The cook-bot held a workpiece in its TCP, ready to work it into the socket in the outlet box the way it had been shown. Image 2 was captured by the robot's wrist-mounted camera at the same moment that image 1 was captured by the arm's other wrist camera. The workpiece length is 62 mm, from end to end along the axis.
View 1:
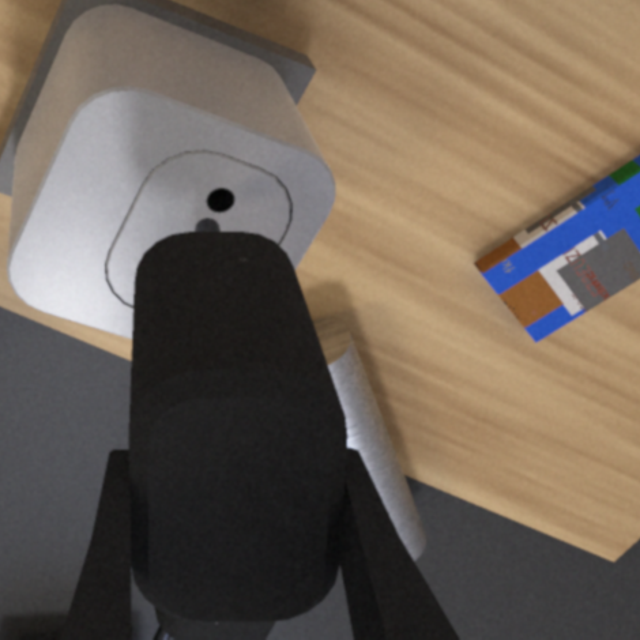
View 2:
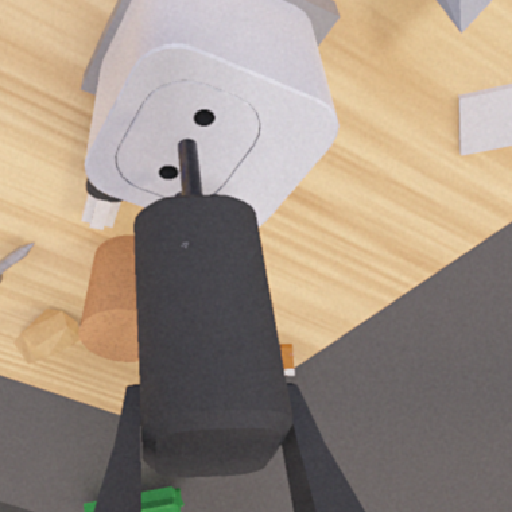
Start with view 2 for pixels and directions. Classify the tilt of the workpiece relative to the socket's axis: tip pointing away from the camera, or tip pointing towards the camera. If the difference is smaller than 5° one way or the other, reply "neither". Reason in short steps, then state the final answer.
If it were straight, the workpiece would be seen about 42° from end-on
It's seen about 52° from end-on
Its tail end leans 52 - 42 = 10° away from the camera, so its tip points towards the camera
Answer: Towards
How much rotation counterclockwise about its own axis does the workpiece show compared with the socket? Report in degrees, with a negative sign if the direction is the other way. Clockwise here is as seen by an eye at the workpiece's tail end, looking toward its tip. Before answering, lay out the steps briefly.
Across its tip, its midline runs from [175, 170] to [194, 170]
Matched to the socket, that would run from [176, 168] to [192, 172]
So it's rolled about 24° counterclockwise
Answer: 24
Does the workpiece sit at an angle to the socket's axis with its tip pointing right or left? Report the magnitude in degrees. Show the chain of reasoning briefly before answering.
Tip at [184, 170]
50 mm back along its center line: [207, 387]
If it were straight, that would be at [184, 365]
The difference has a component of 23.4 px right
At about 5.7 px/mm, that's 23.4 / 5.7 = 4.1 mm
Its tail end leans asin(4.1 / 50) = 5° that way, so its tip points left
Answer: 5° left
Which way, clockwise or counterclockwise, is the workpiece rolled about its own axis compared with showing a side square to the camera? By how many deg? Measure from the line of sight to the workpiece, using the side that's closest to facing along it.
6° clockwise
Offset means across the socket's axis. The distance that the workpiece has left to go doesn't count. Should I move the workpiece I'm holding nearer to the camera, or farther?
I should move it farther.
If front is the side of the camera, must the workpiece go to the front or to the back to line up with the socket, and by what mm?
To the back, 1.3 mm.
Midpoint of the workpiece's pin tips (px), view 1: [206, 279]
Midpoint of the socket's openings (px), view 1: [197, 242]
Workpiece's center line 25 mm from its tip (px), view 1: [216, 351]
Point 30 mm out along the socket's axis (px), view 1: [223, 347]
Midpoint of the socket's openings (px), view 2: [185, 146]
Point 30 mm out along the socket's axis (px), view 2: [185, 239]
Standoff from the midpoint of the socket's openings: 10.0 mm
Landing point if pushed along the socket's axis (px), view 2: [184, 142]
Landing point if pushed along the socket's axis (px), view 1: [199, 247]
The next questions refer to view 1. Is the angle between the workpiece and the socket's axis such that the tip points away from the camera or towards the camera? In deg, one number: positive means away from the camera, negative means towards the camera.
11
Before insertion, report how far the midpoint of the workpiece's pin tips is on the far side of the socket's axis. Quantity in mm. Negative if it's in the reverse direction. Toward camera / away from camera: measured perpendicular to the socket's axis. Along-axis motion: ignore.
1.3
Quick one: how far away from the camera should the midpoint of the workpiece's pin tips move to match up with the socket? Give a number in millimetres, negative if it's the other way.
-1.3
